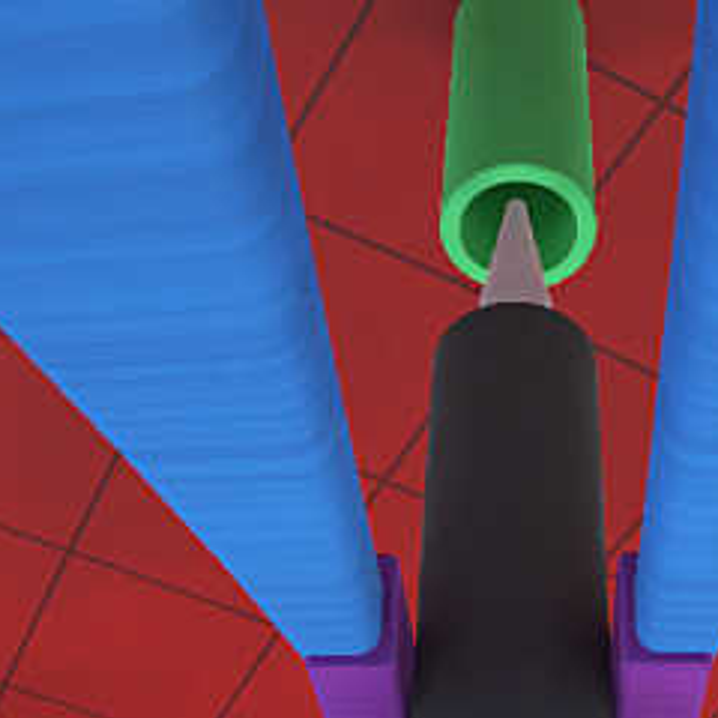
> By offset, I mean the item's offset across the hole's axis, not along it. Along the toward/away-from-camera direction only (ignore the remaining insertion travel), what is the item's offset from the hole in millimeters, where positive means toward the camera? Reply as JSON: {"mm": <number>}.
{"mm": 3.7}
